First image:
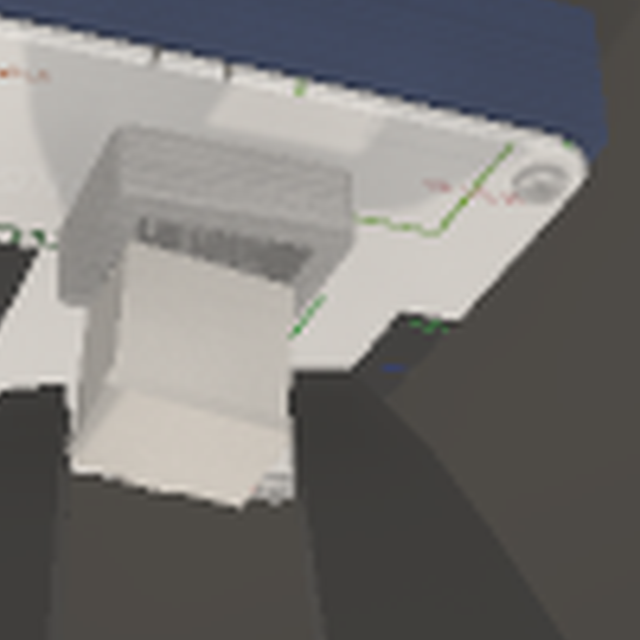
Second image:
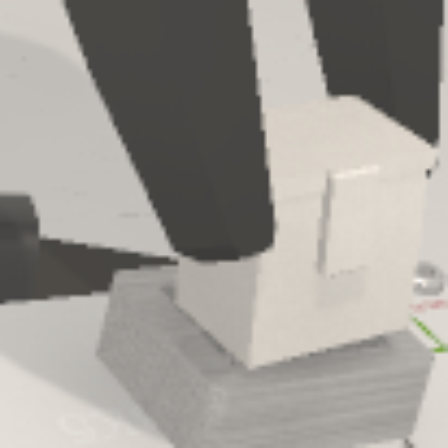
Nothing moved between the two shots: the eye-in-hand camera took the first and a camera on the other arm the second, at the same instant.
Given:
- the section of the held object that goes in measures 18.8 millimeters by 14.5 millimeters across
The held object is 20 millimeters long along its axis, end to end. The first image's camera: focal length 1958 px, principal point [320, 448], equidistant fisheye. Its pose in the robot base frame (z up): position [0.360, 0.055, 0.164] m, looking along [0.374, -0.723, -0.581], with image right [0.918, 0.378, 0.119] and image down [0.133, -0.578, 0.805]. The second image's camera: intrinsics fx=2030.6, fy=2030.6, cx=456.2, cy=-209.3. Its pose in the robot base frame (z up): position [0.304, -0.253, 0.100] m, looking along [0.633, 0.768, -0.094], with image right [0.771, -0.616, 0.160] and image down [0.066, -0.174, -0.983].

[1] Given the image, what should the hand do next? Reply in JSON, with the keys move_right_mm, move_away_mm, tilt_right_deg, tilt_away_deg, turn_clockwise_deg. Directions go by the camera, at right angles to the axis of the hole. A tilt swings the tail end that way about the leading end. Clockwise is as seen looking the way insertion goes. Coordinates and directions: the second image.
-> {"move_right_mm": -1.7, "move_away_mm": 3.0, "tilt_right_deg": 9, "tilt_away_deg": 1, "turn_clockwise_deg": 0}
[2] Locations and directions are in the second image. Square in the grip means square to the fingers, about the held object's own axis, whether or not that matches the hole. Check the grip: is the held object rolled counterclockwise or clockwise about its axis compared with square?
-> Clockwise
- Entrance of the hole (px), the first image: [204, 270]
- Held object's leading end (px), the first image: [189, 300]
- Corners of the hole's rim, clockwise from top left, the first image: [140, 217], [315, 248], [262, 319], [96, 292]
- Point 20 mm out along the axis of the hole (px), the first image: [210, 434]
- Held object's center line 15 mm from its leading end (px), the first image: [179, 412]
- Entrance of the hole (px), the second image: [275, 315]
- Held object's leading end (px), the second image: [292, 317]
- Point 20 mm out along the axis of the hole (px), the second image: [322, 138]
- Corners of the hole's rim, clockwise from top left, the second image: [157, 286], [313, 270], [392, 344], [231, 366]
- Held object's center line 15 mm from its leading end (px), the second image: [305, 179]
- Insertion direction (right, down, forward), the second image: [-0.25, 0.94, 0.21]
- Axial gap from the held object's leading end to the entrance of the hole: 1.9 mm
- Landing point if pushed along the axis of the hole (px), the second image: [287, 333]
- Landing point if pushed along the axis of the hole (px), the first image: [188, 285]
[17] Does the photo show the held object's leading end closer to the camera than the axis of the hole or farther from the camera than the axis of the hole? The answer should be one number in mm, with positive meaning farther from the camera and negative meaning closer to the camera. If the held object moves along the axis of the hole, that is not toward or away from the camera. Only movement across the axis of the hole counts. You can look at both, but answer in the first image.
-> 3.0
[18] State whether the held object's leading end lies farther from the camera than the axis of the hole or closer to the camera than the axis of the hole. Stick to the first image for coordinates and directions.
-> Farther
